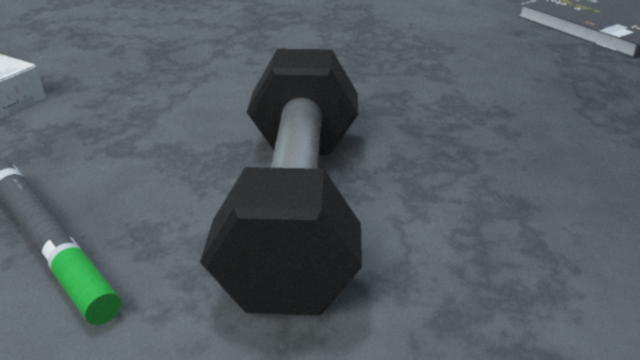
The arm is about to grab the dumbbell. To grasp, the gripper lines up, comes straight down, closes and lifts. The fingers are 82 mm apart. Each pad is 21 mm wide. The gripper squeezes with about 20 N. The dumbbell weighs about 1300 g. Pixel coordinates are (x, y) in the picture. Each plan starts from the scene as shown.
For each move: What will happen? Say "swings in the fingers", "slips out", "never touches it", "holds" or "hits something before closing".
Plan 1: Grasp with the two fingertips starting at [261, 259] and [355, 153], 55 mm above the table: slips out
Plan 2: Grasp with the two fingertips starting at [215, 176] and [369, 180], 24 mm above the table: holds
